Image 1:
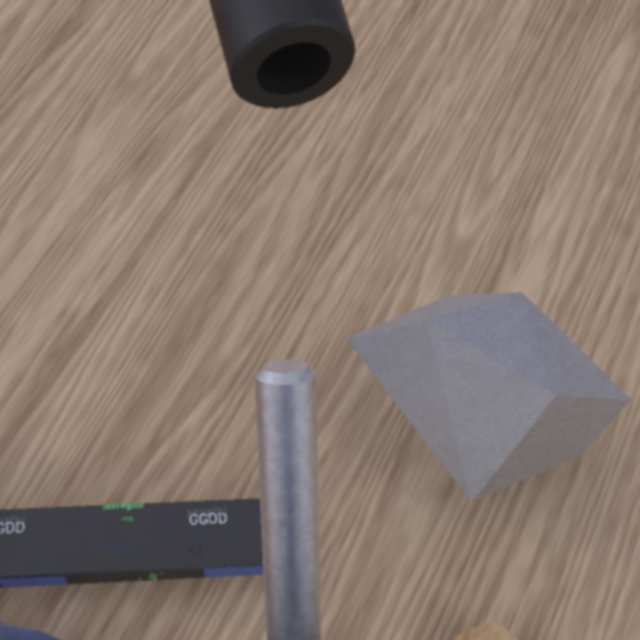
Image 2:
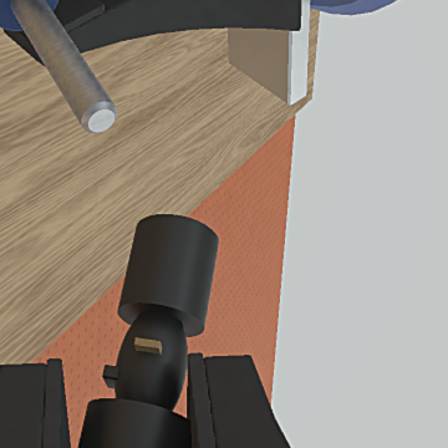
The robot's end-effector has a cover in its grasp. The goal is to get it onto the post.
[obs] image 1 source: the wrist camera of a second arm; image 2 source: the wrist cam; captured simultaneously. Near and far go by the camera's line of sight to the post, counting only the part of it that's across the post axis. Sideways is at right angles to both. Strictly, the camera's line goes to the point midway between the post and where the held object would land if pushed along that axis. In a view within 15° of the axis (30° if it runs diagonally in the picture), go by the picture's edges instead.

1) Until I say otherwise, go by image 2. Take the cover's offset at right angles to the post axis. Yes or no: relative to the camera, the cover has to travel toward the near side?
No
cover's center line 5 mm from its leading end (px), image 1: [279, 17]
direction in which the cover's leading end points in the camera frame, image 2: [0.22, -0.84, 0.49]
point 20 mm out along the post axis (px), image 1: [277, 132]
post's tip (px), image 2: [101, 120]
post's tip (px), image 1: [285, 366]
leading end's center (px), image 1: [294, 69]
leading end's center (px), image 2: [177, 232]
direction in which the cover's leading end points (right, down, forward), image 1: [0.24, 0.94, -0.23]
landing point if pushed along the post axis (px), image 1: [301, 366]
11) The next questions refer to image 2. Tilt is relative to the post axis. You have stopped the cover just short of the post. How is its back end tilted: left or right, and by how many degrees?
Left, 39°
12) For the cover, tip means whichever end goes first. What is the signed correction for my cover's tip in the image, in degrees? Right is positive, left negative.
-39°
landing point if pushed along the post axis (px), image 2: [101, 113]
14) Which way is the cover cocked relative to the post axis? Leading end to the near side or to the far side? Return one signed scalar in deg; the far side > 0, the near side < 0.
-3
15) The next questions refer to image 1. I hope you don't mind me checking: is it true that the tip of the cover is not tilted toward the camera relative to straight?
No
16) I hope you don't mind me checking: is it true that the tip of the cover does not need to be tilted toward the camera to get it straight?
Yes
